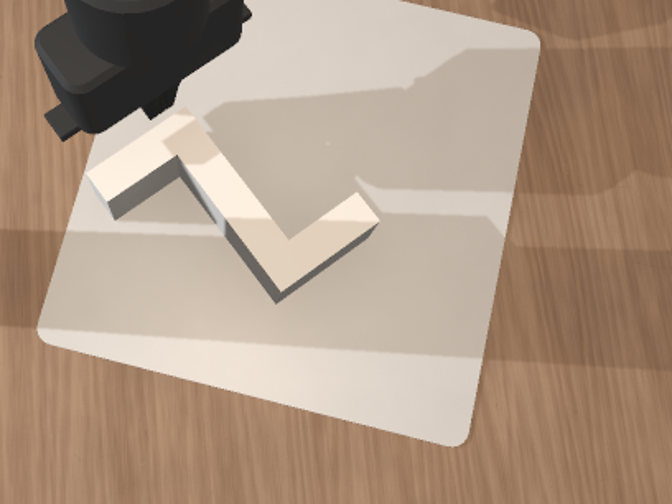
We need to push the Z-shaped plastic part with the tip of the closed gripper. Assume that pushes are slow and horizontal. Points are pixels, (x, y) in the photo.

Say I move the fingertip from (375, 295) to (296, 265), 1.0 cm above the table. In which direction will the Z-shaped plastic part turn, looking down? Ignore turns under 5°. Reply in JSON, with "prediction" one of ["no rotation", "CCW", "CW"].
{"prediction": "no rotation"}
